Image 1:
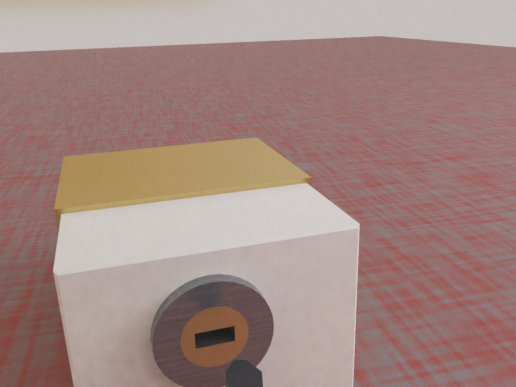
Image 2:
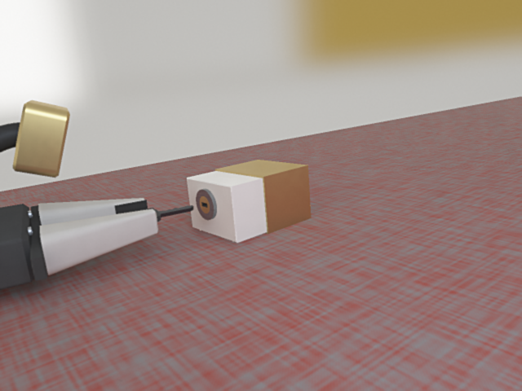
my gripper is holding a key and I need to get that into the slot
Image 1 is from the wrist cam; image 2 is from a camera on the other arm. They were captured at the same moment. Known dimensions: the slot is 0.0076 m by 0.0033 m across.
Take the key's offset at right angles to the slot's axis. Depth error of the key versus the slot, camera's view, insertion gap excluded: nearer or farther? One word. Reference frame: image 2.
nearer

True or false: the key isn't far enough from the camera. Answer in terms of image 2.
True

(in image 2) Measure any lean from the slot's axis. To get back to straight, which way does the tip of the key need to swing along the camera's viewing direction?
Away from the camera

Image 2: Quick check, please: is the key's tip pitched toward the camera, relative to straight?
Yes

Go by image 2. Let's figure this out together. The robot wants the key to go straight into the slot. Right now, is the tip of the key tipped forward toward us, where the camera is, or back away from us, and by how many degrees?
Forward toward us, 14 degrees.

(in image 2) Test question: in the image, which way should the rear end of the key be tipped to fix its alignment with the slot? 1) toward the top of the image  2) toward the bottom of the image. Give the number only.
2

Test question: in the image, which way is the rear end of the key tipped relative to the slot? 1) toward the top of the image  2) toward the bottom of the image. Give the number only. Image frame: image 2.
1
